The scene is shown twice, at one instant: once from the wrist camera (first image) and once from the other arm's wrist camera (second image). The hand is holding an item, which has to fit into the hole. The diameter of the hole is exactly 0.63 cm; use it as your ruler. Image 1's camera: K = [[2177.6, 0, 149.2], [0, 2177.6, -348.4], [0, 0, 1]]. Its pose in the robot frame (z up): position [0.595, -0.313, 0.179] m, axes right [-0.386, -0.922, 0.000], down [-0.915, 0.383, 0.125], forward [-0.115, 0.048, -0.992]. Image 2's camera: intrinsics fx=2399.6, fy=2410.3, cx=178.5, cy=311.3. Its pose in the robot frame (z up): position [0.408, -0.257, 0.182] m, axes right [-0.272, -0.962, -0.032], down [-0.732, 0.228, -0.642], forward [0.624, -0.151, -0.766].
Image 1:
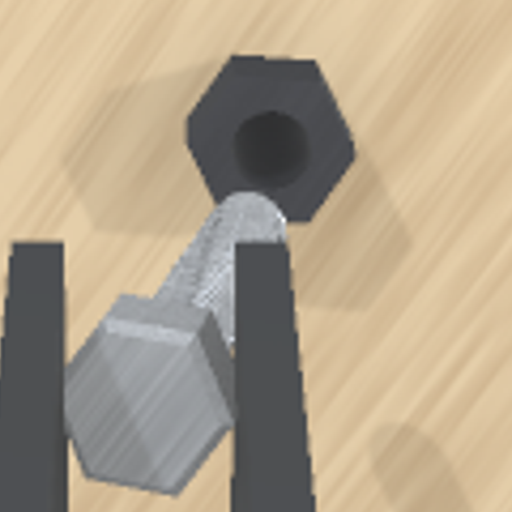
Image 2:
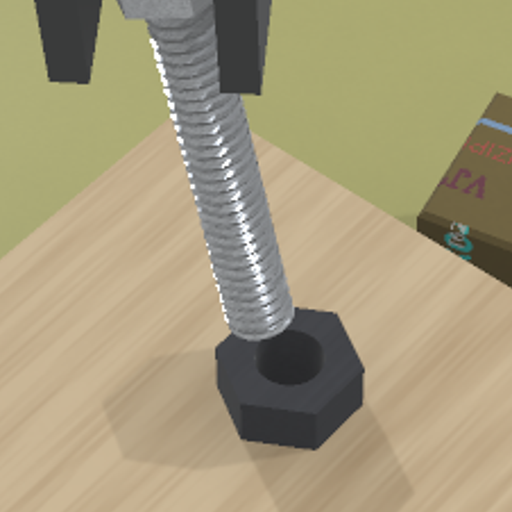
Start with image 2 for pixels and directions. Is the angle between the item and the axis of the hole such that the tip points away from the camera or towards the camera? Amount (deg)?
Towards, 8.7°

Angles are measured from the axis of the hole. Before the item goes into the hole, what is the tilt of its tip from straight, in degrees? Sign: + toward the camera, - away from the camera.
+8.7°

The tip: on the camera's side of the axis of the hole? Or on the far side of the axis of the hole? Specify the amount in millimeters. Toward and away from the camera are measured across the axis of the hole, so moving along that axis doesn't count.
Camera's side, 2.7 mm

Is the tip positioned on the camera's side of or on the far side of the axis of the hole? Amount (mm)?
Camera's side, 2.7 mm

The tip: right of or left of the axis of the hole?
Left

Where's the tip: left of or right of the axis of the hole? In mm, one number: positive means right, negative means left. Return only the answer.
-2.5
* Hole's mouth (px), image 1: [271, 150]
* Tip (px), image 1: [248, 229]
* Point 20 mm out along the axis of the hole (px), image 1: [287, 252]
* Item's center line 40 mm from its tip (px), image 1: [139, 408]
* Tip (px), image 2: [261, 318]
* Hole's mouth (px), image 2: [289, 357]
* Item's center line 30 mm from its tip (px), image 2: [188, 33]
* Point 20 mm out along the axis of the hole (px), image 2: [290, 205]
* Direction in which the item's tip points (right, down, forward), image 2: [0.21, 0.74, 0.64]
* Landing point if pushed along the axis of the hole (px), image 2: [261, 381]
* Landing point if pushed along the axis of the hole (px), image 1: [243, 186]

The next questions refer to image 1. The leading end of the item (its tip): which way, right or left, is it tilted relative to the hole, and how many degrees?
Right, 10.3°
